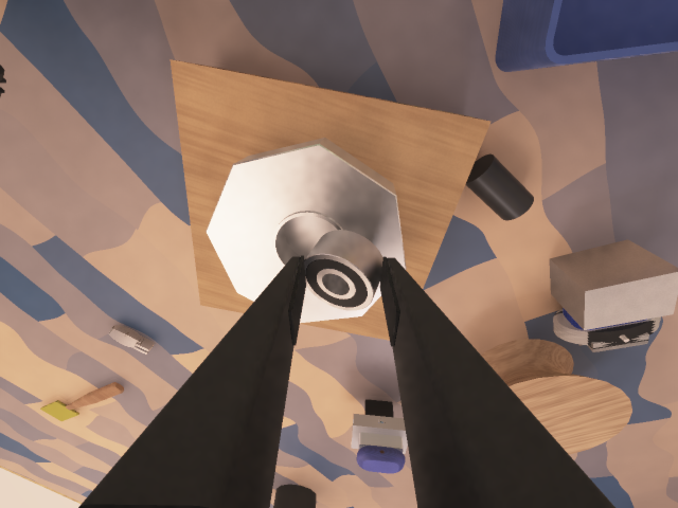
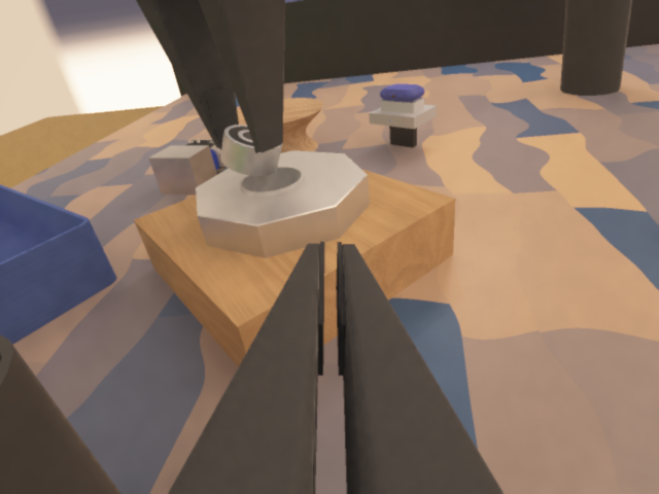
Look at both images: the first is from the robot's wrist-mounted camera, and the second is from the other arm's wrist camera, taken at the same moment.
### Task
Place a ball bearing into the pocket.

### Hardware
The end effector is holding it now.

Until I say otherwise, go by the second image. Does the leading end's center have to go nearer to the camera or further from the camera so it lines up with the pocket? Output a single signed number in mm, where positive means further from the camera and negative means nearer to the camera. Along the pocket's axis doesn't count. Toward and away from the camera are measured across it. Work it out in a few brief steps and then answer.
The second image: leading end at [249, 162], pocket at [271, 178]
The first image: leading end at [349, 259], pocket at [310, 248]
Let g be the gap along the axis, d the offset away from the second image's camera, and s the offset to the right in the second image
s ≈ -10.2 mm
In the second image it looks 11.6 mm out along the axis: 0.93 g + 0.37 d + 0.01 s = 11.6
In the first image it looks 18.4 mm across the axis (right is positive): 0.96 d - 0.27 s = 18.4
Solving: g = 6.1 mm, d = 16.3 mm
So: -16.3
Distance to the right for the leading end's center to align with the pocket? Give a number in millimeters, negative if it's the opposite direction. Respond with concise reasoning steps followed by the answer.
Leading end at [249, 162], pocket at [271, 178]
Gap along the axis ≈ 6.2 mm
Pushed straight in, it lands at [251, 172]
Its miss has a component of 17.8 px to the left
Scale that way ≈ 1.75 px/mm
Offset = 17.8 / 1.75 = 10.2 mm
So: 10.2
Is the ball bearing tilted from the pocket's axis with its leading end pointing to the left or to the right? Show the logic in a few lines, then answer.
Leading end at [249, 162]
10 mm back along its center line: [252, 146]
If it were straight, that would be at [245, 145]
The difference has a component of 6.1 px to the right
At about 1.77 px/mm, that's 6.1 / 1.77 = 3.4 mm
Its back end leans asin(3.4 / 10) = 20° that way, so its leading end points to the left
So: left
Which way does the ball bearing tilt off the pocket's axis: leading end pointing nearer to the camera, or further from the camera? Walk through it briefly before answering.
Leading end at [249, 162]
10 mm back along its center line: [252, 146]
If it were straight, that would be at [245, 145]
The difference has a component of 0.7 px nearer to the camera
At about 0.52 px/mm, that's 0.7 / 0.52 = 1.3 mm
Its back end leans asin(1.3 / 10) = 7° that way, so its leading end points further from the camera
So: further
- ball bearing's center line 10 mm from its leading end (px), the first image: [341, 274]
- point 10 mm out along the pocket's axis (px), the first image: [306, 259]
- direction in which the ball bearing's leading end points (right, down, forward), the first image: [0.39, -0.63, 0.67]
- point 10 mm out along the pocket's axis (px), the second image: [268, 161]
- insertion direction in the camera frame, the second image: [0.13, 0.85, 0.52]
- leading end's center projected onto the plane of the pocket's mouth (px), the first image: [350, 252]
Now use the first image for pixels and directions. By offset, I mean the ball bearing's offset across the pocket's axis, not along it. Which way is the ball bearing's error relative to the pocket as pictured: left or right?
Right
